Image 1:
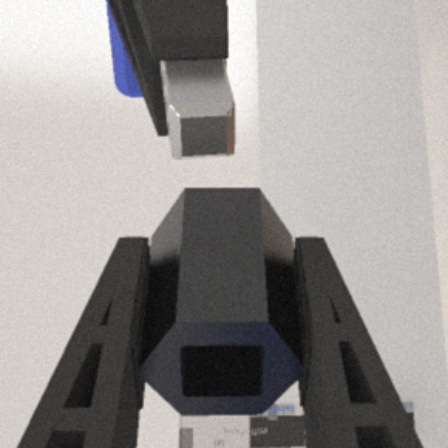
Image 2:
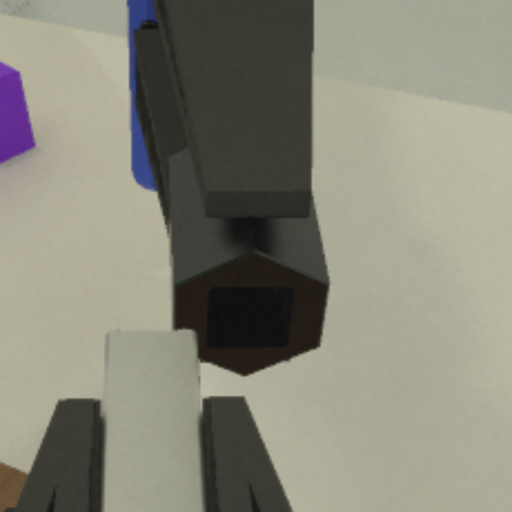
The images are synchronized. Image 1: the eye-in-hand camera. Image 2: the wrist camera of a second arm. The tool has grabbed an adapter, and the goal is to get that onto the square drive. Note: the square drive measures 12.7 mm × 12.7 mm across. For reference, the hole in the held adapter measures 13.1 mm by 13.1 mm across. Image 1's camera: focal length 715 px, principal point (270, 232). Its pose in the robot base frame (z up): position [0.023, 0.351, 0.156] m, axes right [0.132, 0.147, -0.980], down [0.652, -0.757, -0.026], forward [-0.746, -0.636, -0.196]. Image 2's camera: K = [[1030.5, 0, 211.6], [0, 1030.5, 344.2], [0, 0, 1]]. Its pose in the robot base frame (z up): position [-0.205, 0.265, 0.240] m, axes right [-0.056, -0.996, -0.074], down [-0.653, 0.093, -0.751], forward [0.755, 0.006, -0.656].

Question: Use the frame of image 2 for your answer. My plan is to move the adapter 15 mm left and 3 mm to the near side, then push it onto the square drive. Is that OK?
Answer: Not yet. Tilt the adapter's back end 7.0 deg to the far side, pivoting on its leading end. Then make that move, and push it straight on.
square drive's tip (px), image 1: (204, 136)
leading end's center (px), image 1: (222, 235)
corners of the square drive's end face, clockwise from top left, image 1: (175, 114), (231, 111), (230, 157), (177, 160)
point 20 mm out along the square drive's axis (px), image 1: (216, 201)
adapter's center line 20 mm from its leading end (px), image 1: (222, 311)
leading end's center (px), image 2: (249, 318)
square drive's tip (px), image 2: (151, 357)
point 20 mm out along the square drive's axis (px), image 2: (150, 277)
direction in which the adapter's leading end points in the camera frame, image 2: [0.05, 0.71, -0.70]
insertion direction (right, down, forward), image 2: [0.05, 0.62, -0.78]
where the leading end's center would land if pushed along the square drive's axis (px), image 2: (256, 367)
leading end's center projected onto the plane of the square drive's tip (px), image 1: (215, 197)
